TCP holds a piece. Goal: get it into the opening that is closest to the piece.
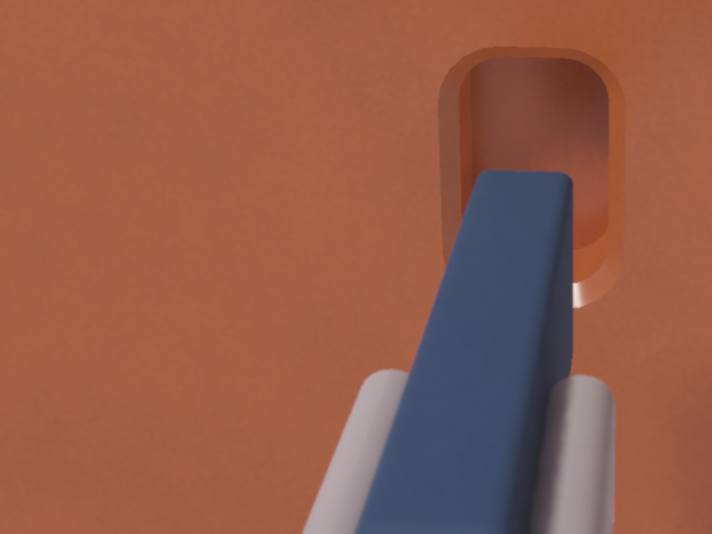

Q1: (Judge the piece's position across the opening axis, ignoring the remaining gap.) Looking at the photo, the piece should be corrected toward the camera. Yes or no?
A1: No
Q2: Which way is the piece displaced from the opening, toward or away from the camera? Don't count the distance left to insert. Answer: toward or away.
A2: toward
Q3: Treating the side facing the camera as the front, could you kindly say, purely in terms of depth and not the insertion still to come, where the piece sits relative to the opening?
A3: In front of it
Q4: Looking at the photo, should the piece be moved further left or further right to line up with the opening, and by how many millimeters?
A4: Further left, 1.5 mm
